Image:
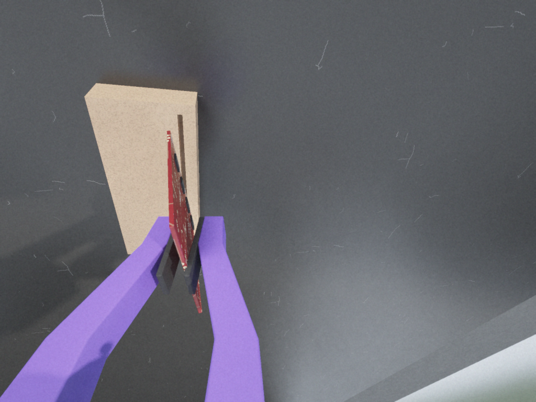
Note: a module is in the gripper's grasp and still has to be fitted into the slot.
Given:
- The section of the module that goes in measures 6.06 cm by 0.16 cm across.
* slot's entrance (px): (183, 164)
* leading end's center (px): (181, 179)
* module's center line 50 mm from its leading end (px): (186, 249)
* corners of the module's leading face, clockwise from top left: (167, 132), (170, 132), (191, 215), (189, 216)
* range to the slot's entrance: 17.9 cm
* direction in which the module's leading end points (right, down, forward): [-0.26, -0.66, 0.70]
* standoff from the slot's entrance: 13 mm
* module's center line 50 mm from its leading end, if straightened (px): (169, 249)
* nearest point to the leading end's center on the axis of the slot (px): (180, 177)
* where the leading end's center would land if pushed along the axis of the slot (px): (183, 165)

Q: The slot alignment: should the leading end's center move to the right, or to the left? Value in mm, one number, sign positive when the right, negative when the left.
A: 0

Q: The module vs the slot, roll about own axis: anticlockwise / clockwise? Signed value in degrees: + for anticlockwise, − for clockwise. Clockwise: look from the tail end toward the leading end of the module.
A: 8

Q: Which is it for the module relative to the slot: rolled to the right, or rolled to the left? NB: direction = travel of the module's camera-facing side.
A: left

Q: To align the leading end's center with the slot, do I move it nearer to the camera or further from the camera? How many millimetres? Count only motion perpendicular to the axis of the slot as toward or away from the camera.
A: nearer, 1 mm

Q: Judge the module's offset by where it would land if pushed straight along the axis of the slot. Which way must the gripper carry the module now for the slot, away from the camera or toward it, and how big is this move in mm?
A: Toward the camera, 1 mm.

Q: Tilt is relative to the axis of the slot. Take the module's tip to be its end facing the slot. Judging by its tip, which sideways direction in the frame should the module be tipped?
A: Right
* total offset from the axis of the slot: 1 mm
